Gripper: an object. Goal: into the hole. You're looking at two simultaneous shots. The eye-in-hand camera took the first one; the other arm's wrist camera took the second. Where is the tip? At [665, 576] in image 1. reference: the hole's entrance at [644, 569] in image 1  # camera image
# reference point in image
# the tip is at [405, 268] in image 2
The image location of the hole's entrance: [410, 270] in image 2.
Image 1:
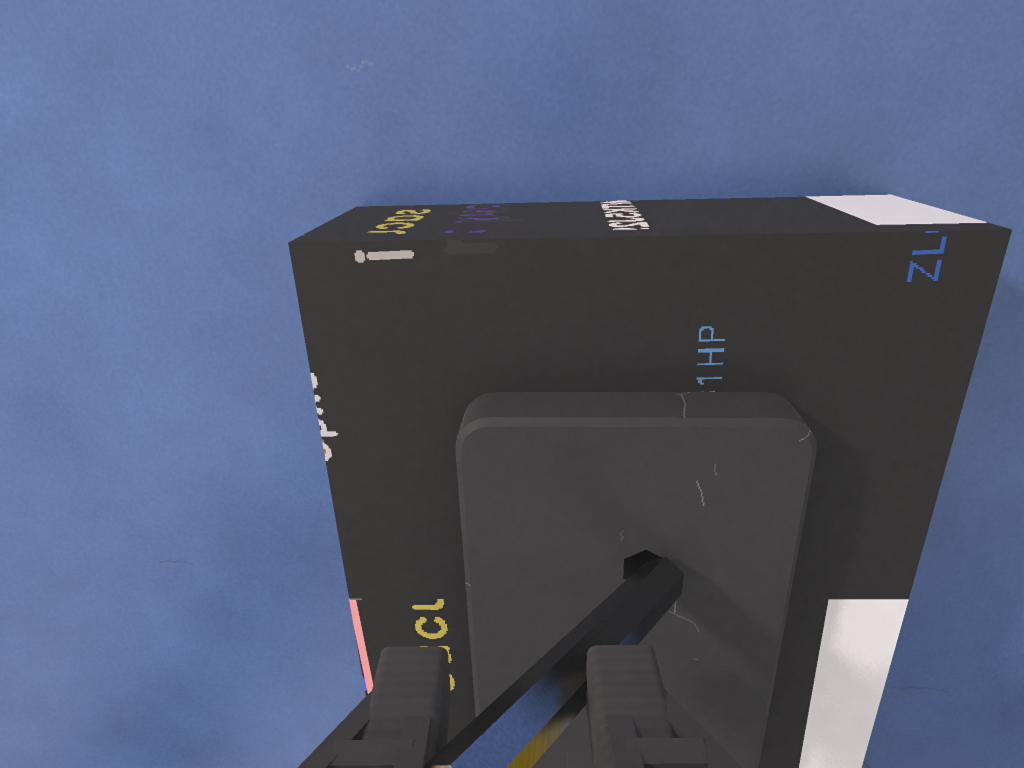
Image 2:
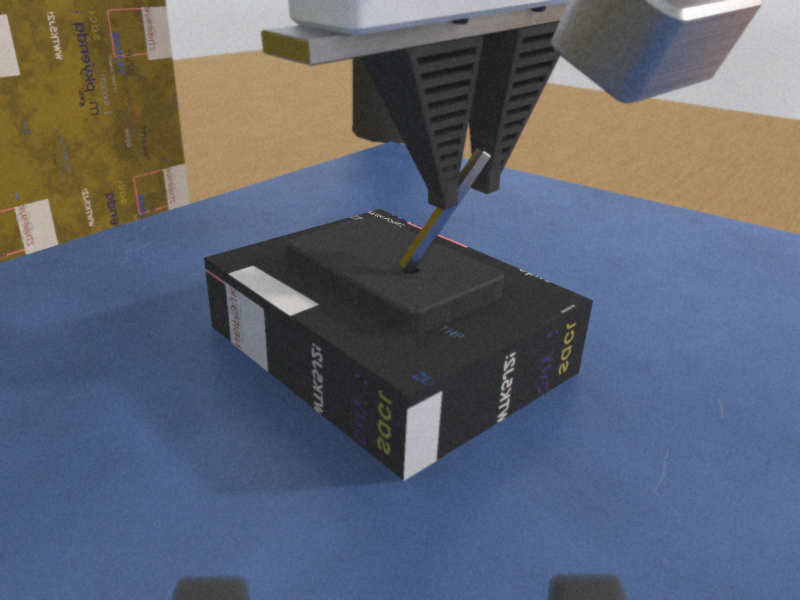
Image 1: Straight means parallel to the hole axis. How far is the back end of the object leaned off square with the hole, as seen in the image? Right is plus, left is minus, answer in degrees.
-26°
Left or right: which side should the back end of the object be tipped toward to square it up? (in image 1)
Right
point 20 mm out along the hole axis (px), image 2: [412, 218]
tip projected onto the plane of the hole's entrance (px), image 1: [663, 568]
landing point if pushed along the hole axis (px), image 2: [405, 272]
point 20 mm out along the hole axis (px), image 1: [665, 682]
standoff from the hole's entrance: 1.7 mm
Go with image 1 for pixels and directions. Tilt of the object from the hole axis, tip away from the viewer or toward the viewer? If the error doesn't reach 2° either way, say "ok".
away
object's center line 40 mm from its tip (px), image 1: [506, 739]
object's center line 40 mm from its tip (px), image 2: [469, 173]
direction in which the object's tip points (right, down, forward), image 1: [0.56, -0.13, 0.82]
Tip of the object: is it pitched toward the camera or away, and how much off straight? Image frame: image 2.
Toward, 12°
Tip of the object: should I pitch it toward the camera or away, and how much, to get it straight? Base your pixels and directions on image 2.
Away, 12°
